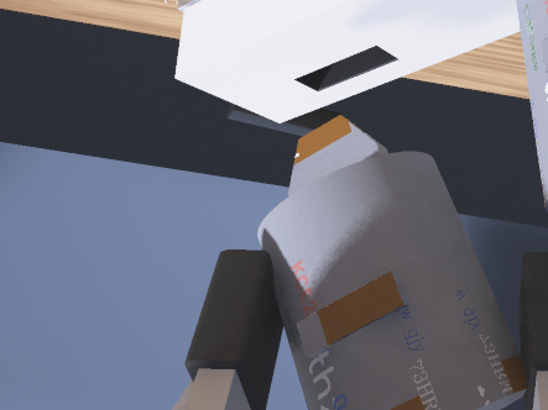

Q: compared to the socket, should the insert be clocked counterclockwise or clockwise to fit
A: counterclockwise
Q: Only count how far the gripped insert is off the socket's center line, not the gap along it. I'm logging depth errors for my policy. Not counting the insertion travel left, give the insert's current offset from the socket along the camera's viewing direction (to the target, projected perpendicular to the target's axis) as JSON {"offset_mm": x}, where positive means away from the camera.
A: {"offset_mm": -4.2}
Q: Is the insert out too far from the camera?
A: No
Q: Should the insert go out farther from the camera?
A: Yes
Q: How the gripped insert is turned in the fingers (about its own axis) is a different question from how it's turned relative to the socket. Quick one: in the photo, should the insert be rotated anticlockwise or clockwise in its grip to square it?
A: It should be rotated clockwise in its grip.
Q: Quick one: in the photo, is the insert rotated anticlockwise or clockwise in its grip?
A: It's rotated anticlockwise in its grip.
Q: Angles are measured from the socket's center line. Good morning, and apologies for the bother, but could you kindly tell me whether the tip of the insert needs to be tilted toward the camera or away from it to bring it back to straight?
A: Toward
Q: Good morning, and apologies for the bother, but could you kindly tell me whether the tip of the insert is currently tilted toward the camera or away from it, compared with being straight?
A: Away
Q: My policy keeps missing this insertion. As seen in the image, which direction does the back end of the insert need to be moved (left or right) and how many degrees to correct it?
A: Left, 19 degrees
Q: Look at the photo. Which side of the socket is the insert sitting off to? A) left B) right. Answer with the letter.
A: A
